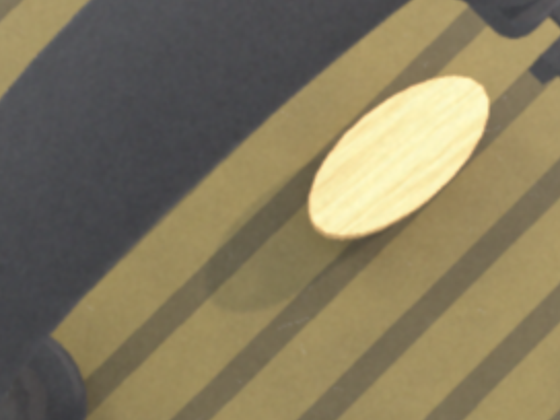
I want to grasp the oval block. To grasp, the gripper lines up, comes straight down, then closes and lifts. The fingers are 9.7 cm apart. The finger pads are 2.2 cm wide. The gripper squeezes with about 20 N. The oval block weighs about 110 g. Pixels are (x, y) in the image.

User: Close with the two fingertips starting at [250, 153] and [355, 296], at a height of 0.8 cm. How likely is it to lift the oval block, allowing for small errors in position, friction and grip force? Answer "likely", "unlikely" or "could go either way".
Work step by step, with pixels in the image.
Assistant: Way in: clear.
The fingers overlap it by 3.0 cm from their tips.
They meet a corner or a slope.
That's too steep for friction to hold.
Answer: unlikely
